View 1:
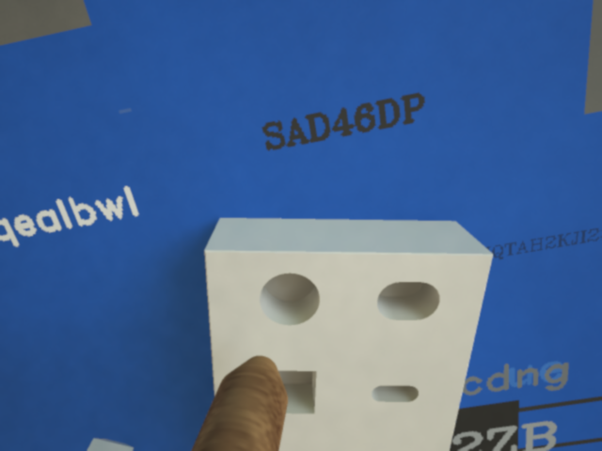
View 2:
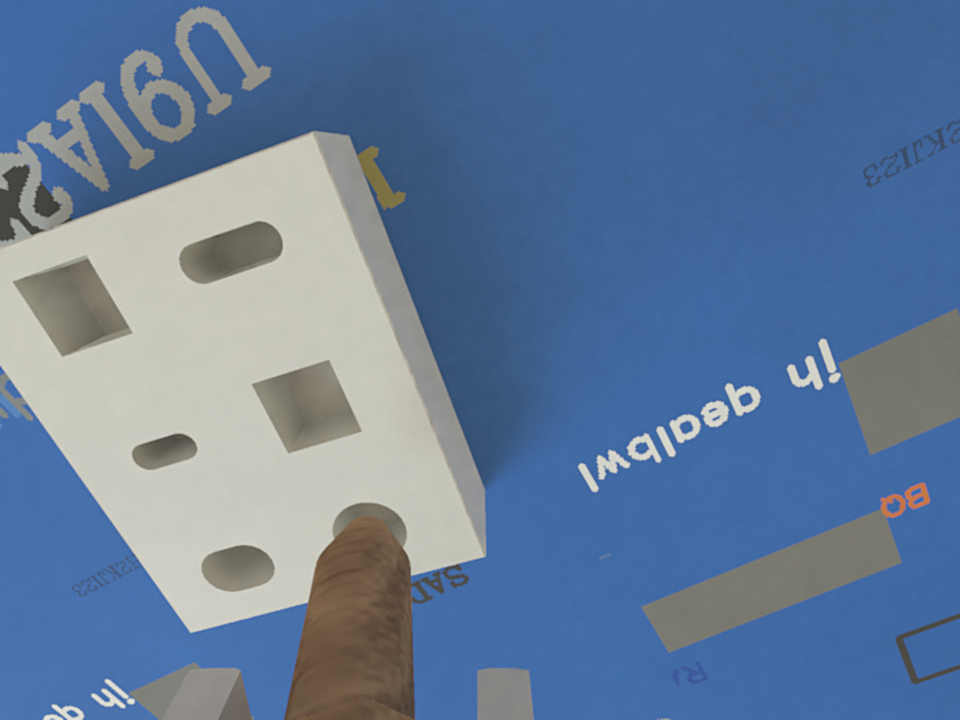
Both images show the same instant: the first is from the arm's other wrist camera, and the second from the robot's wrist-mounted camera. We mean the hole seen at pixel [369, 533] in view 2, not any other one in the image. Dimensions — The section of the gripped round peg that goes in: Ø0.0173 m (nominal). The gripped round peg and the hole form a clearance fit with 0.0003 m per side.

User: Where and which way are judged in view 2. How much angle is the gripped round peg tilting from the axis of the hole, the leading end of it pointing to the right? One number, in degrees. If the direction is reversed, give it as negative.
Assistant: -7
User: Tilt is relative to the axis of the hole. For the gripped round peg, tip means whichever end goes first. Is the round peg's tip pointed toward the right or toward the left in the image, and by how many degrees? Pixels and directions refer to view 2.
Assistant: Toward the left, 7°
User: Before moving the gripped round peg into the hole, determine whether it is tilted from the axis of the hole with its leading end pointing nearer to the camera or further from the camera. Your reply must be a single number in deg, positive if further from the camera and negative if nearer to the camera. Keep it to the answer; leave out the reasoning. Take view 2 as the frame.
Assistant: +3
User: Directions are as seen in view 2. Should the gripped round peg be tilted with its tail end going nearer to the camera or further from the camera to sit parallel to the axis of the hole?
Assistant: Further
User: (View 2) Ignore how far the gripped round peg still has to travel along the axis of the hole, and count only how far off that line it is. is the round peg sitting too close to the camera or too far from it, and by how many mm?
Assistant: too close to the camera, 13.8 mm
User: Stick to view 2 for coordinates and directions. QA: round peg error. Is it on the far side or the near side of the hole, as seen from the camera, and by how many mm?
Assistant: Near side, 13.8 mm
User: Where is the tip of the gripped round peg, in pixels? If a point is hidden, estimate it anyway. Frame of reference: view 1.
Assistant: [261, 369]
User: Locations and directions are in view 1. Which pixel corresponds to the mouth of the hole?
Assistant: [289, 300]
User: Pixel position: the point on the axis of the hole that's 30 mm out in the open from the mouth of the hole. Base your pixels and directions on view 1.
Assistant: [289, 370]
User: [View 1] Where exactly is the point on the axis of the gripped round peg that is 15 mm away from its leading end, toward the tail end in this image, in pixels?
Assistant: [248, 411]
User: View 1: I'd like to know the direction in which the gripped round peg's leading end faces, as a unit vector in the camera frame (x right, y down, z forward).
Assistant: [0.13, -0.33, 0.93]
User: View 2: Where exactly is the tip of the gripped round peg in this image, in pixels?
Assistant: [366, 533]
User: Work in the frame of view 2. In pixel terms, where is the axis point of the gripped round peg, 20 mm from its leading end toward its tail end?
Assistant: [359, 613]
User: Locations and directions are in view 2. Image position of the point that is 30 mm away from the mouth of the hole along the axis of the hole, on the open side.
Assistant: [339, 641]
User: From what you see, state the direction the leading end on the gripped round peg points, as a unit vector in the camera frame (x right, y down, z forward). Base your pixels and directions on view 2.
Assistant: [-0.14, -0.35, 0.93]
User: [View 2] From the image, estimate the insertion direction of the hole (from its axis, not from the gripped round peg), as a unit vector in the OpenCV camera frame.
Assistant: [0.00, -0.37, 0.93]
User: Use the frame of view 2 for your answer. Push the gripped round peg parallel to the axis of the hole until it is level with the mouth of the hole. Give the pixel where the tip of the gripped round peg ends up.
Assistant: [380, 486]
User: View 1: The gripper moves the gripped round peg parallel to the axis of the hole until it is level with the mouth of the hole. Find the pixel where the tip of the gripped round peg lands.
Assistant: [264, 332]
